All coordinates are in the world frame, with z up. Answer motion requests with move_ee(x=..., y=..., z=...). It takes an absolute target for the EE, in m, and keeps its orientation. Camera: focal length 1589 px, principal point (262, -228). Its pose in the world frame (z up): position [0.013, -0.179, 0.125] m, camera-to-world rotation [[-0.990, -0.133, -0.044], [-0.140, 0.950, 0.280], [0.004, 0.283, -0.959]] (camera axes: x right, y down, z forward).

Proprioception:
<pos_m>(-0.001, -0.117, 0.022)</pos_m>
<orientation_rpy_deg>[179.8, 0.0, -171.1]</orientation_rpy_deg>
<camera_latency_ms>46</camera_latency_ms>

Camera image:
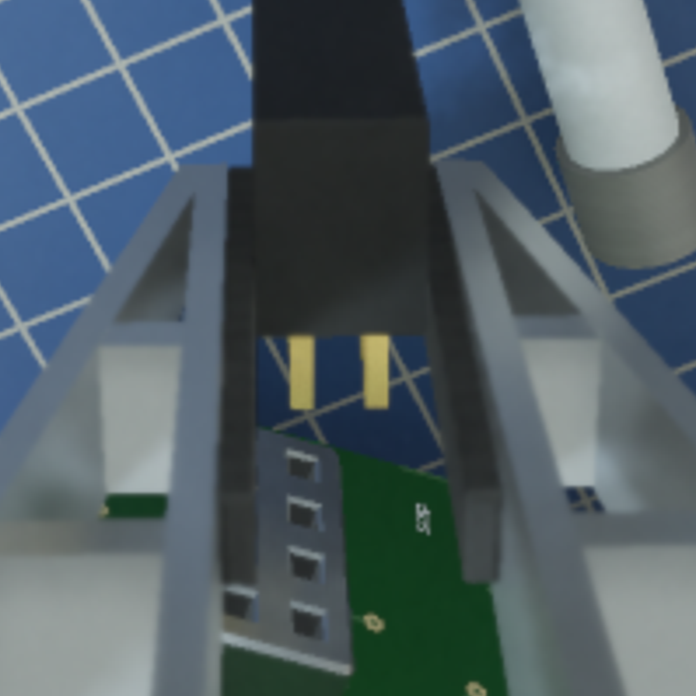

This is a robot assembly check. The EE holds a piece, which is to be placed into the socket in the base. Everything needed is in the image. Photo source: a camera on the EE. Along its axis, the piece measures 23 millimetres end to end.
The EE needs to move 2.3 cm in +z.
move_ee(x=-0.001, y=-0.117, z=0.045)
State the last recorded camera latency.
46 ms
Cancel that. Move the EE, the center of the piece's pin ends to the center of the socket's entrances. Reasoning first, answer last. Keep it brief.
Now at (-0.001, -0.117, 0.022)
Move by (0.002, 0.014, 0.004)
x: -0.001 + 0.002 = 0.001
y: -0.117 + 0.014 = -0.103
z: 0.022 + 0.004 = 0.026
Answer: move_ee(x=0.001, y=-0.103, z=0.026)
